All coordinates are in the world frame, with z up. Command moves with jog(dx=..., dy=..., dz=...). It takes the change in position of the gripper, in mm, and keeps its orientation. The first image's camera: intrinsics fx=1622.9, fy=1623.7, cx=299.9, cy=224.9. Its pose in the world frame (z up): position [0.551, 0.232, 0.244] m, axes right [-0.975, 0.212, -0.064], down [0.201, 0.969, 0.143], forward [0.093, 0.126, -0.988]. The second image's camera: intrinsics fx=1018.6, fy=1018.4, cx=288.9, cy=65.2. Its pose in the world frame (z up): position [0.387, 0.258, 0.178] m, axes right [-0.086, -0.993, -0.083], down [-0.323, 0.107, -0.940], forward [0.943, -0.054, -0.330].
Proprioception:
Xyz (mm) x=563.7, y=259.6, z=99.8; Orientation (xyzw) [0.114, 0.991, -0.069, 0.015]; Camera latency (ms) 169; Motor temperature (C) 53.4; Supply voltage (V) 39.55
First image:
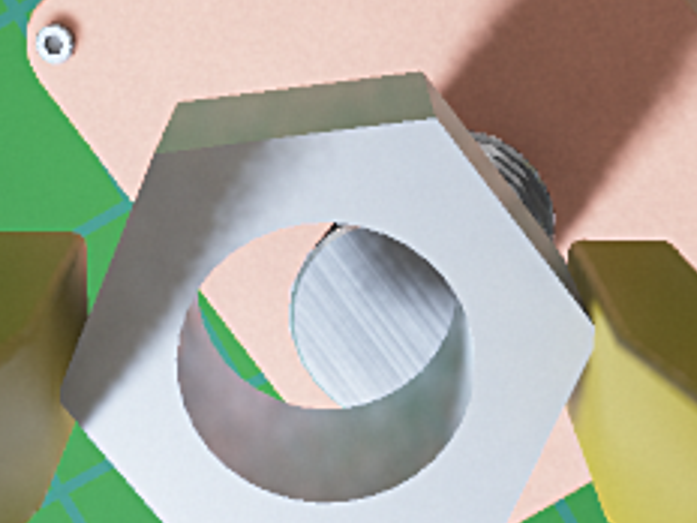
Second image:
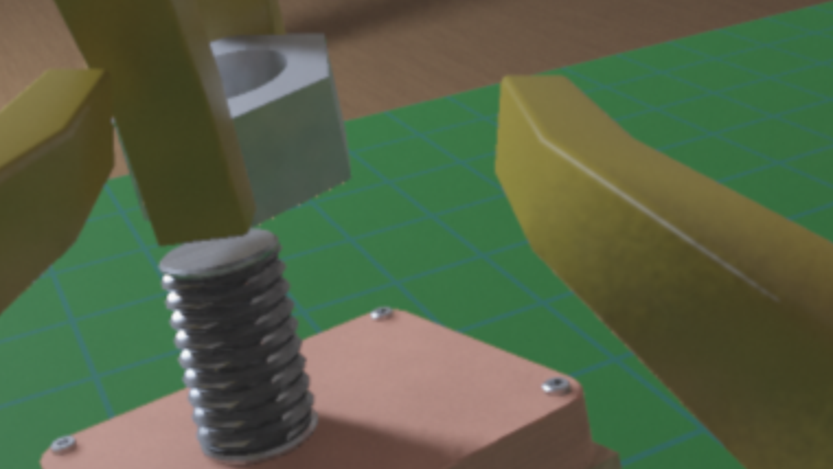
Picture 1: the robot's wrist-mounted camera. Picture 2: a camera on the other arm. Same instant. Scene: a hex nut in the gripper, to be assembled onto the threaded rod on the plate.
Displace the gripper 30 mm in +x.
jog(dx=30.0, dy=0.0, dz=0.0)
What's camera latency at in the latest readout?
169 ms
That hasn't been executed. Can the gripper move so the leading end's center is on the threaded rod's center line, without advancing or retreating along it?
jog(dx=-2.3, dy=8.7, dz=-0.4)
